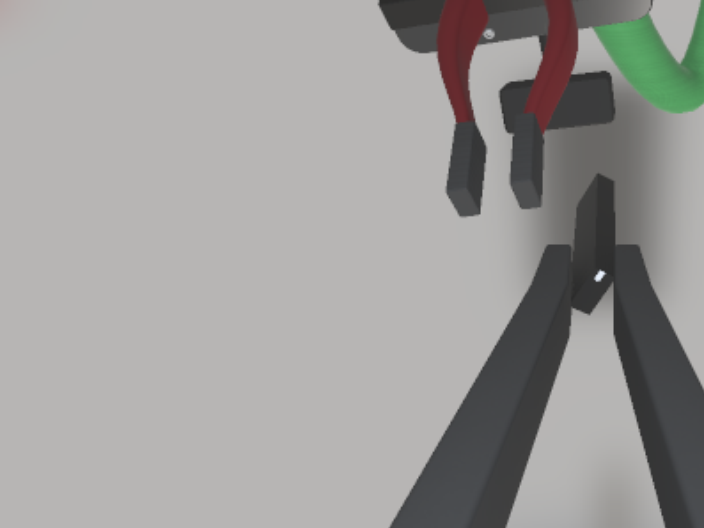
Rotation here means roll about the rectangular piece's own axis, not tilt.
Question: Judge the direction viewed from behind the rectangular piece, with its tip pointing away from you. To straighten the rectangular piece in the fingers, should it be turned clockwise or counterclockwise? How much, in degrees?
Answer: counterclockwise, 29.9°

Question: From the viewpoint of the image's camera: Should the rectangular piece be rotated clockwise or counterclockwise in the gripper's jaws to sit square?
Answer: counterclockwise

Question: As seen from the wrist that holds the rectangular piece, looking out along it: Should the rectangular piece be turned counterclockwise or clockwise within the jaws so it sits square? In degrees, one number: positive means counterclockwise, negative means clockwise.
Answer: 29.9

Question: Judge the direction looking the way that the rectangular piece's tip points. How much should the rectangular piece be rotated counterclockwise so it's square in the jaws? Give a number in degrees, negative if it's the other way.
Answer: 29.9
